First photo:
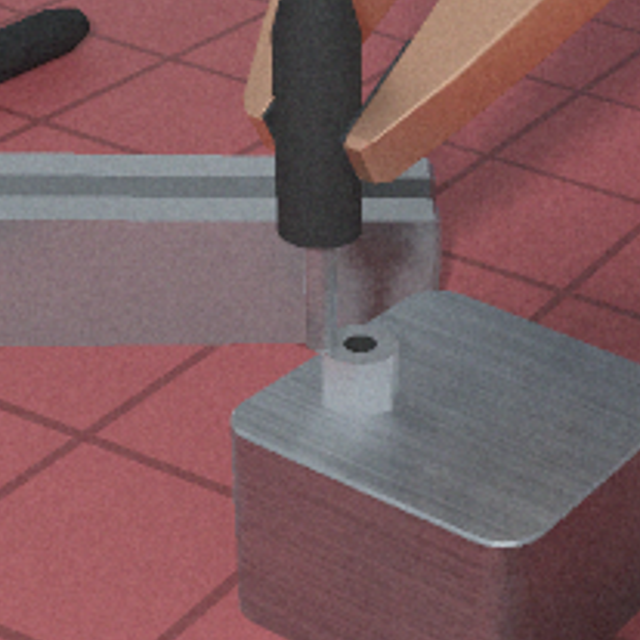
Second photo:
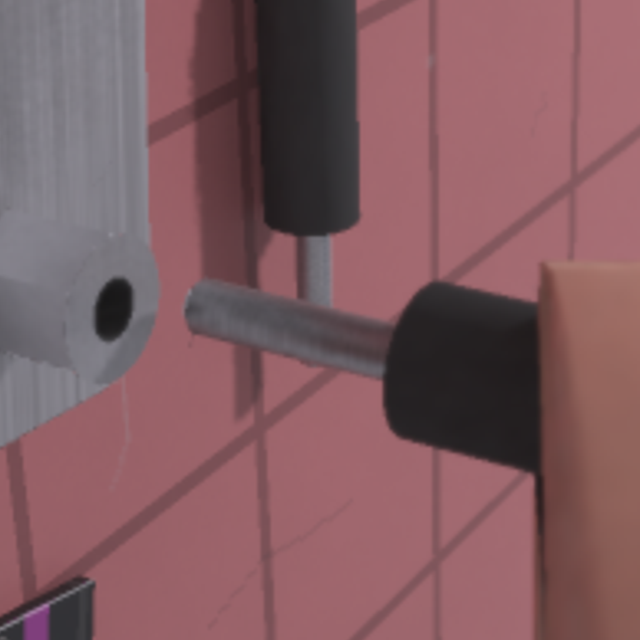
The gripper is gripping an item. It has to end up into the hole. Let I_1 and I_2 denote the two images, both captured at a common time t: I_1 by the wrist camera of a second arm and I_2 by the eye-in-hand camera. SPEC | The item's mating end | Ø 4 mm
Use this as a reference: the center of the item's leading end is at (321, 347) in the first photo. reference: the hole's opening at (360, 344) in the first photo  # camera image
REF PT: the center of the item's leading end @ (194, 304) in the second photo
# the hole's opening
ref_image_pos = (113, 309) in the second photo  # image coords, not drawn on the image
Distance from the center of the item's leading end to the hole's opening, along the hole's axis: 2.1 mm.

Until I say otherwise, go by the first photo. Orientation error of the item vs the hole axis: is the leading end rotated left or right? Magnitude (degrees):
0 degrees

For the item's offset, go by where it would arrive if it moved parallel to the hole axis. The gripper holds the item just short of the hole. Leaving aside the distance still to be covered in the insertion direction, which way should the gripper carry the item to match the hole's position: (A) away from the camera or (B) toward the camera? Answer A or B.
A

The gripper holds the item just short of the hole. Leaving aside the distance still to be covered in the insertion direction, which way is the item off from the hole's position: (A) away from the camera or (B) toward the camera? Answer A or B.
B

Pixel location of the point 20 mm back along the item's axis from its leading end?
(319, 215)

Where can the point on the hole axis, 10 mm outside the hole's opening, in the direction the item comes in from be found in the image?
(360, 281)

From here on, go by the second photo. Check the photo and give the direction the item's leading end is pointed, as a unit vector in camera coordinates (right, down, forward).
[-0.88, -0.22, 0.43]

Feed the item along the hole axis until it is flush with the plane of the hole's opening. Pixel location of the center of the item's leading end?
(169, 298)

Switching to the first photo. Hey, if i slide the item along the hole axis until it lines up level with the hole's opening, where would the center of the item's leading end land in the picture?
(322, 360)

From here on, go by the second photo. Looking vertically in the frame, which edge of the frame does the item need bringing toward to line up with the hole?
The bottom edge
